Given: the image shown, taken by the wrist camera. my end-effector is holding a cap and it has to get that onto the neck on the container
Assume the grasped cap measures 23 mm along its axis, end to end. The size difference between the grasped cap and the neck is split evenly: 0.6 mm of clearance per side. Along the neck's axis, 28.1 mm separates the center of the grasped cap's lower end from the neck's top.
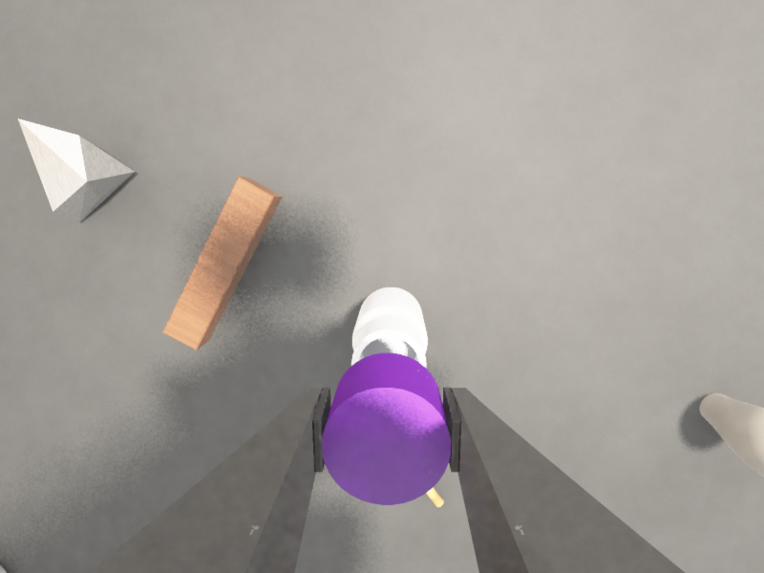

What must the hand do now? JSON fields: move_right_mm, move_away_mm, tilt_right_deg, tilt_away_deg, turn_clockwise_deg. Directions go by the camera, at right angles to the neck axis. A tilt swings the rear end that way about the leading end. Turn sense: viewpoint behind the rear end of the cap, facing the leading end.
{"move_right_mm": -0.1, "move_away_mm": 0.1, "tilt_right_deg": 0, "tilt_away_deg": 0, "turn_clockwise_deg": 0}
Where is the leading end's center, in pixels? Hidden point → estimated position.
[387, 402]
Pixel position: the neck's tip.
[388, 366]
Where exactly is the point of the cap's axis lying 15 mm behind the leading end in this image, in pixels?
[386, 429]
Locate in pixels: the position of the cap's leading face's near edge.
[389, 352]
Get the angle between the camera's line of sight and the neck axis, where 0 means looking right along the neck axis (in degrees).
22
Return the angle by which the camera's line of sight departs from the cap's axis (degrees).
26
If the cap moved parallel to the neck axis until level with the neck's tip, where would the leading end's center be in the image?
[389, 365]
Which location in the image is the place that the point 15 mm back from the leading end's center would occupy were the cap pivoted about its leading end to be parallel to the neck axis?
[386, 429]
